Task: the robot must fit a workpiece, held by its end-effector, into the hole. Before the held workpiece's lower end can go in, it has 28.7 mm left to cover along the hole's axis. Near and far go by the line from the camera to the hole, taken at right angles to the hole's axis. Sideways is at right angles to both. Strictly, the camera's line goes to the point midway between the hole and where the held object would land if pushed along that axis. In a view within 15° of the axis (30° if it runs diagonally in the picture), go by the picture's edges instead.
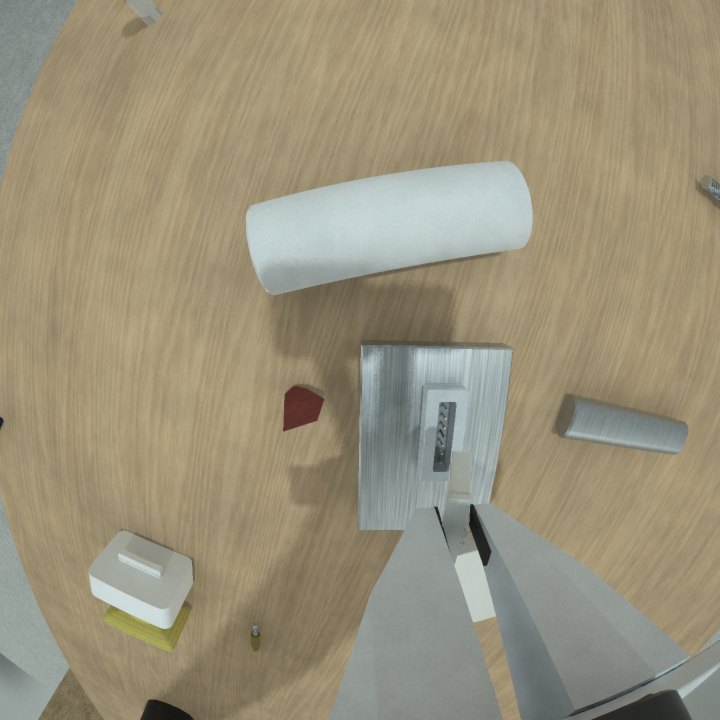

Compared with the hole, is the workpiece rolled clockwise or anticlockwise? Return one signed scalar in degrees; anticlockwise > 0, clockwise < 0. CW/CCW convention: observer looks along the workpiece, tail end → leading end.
1
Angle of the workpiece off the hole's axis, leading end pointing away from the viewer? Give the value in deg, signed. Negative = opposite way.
-4
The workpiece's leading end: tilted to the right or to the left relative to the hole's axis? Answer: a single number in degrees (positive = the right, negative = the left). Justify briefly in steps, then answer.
Leading end at [456, 485]
20 mm back along its center line: [452, 527]
If it were straight, that would be at [470, 517]
The difference has a component of 20.6 px to the left
At about 3.14 px/mm, that's 20.6 / 3.14 = 6.6 mm
Its tail end leans asin(6.6 / 20) = 19° that way, so its leading end points to the right
Answer: 19
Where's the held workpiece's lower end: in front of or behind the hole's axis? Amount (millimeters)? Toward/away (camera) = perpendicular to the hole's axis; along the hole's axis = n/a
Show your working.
Leading end at [456, 485], hole at [444, 438]
Gap along the axis ≈ 28.7 mm
Pushed straight in, it lands at [440, 450]
Its miss has a component of 9.3 px away from the viewer
Scale that way ≈ 2.01 px/mm
Offset = 9.3 / 2.01 = 4.6 mm
Answer: 4.6 mm behind
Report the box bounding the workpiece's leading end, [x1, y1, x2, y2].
[442, 450, 471, 515]
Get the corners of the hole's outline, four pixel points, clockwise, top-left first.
[439, 401], [456, 401], [448, 471], [432, 472]
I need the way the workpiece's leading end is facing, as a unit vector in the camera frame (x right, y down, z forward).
[0.26, -0.41, 0.87]
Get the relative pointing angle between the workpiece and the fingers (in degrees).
17
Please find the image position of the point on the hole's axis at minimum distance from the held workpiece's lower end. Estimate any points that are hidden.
[461, 471]
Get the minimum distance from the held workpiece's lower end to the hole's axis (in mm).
6.0
